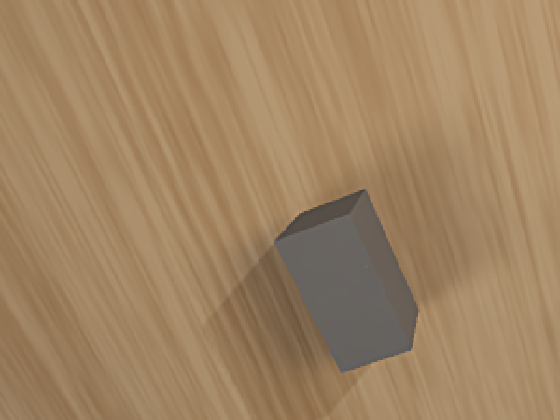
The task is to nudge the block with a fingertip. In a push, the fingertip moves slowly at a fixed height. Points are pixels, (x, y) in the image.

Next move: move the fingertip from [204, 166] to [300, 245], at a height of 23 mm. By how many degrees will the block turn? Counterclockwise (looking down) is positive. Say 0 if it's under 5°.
0
